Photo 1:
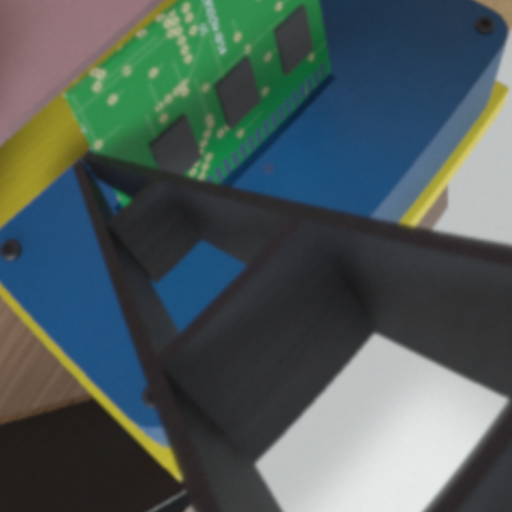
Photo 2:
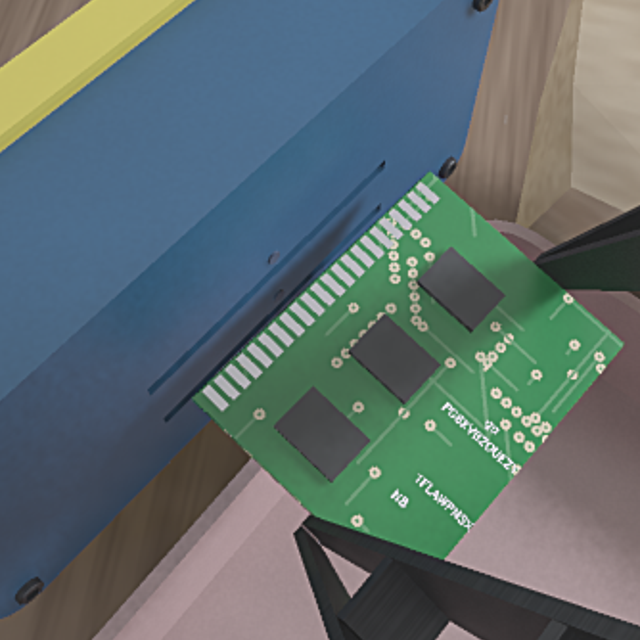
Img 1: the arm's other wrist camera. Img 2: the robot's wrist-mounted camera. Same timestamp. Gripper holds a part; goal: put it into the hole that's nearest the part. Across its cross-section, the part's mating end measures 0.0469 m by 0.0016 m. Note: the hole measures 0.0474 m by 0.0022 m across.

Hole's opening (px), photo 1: (252, 157)
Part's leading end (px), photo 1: (244, 154)
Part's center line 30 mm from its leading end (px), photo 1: (204, 26)
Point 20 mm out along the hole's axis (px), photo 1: (243, 93)
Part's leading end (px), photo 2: (317, 278)
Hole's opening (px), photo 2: (274, 271)
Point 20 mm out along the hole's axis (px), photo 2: (387, 359)
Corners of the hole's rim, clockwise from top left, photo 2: (147, 389), (385, 159), (384, 168), (150, 395)
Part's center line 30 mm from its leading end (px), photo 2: (482, 431)
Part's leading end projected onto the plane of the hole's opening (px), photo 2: (286, 255)
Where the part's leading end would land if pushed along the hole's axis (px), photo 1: (246, 170)

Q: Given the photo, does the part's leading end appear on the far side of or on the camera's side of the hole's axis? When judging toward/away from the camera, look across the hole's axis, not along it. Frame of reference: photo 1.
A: Camera's side

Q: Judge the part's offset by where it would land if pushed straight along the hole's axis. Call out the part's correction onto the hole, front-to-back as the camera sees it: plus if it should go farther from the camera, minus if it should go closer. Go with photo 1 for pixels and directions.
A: +2.5 mm

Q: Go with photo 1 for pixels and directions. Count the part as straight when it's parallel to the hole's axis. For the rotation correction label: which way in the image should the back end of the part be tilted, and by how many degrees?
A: Right, 6°

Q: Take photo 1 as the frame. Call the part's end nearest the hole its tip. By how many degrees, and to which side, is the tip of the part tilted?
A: 6° to the right

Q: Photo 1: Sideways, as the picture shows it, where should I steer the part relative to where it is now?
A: Further right

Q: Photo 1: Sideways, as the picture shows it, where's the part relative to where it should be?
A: Too far left

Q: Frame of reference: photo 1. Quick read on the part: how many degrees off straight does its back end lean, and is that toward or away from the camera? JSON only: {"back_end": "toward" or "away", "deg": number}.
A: {"back_end": "away", "deg": 8}
